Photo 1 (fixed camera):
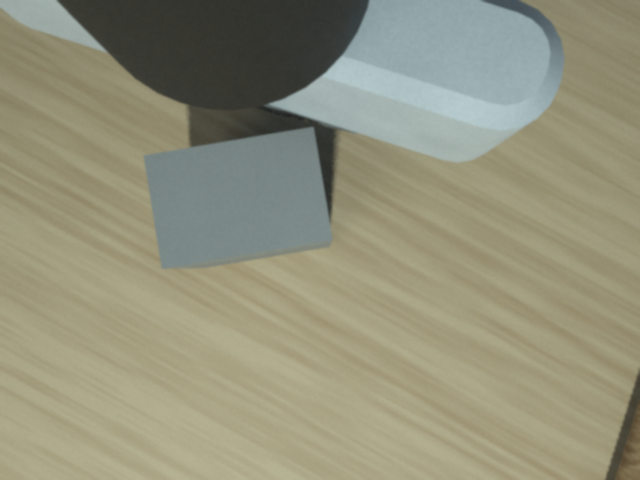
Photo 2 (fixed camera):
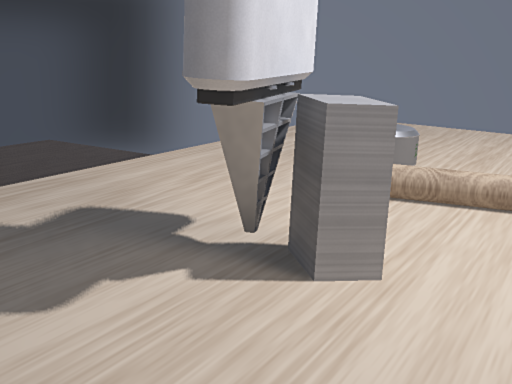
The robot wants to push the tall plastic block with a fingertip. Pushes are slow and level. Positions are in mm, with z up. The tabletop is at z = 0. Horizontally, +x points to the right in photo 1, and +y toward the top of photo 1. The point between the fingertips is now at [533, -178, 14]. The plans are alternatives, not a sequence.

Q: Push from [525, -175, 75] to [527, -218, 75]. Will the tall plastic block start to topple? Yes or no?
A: Yes

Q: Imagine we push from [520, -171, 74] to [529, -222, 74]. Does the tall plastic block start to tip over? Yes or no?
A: Yes

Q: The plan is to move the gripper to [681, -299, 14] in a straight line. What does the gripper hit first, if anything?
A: The tall plastic block

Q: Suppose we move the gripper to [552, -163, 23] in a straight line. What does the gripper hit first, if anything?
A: Nothing
